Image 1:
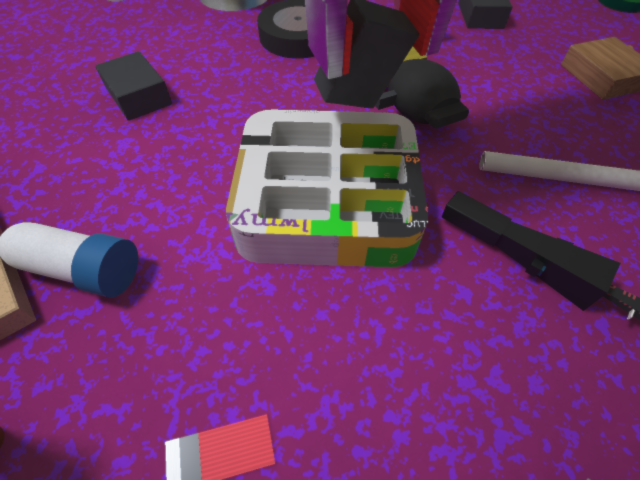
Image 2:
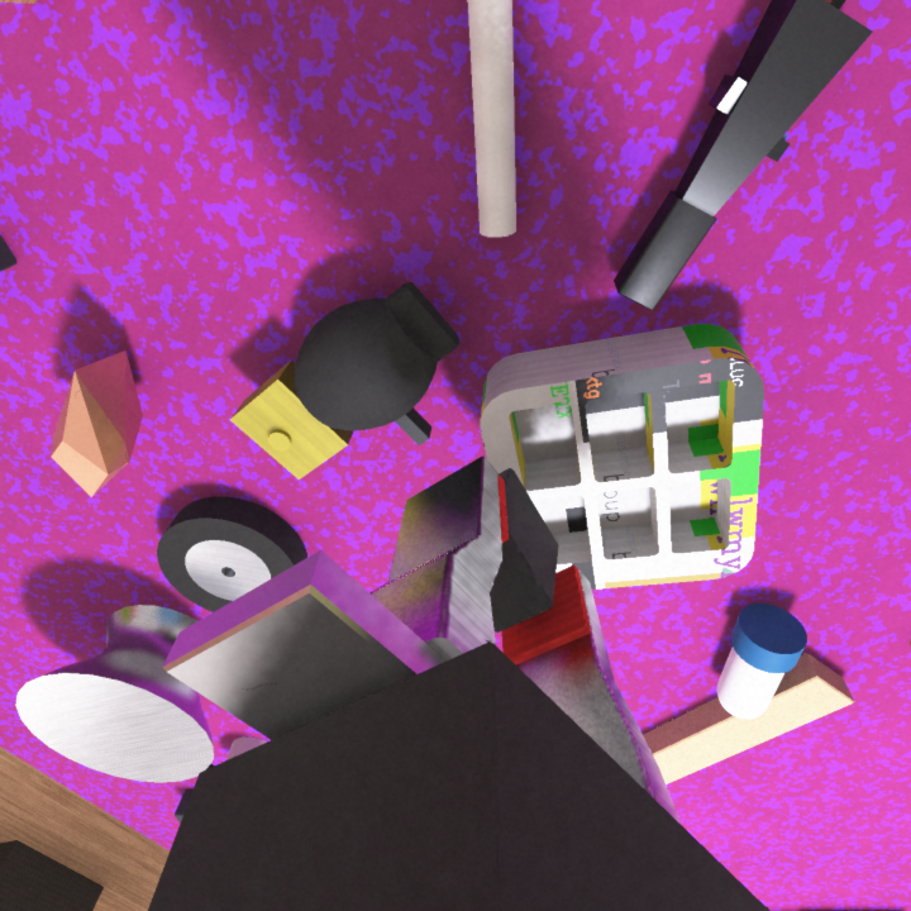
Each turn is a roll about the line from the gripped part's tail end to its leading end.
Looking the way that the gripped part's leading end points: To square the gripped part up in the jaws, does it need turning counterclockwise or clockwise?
counterclockwise
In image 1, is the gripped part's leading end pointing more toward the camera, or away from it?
away
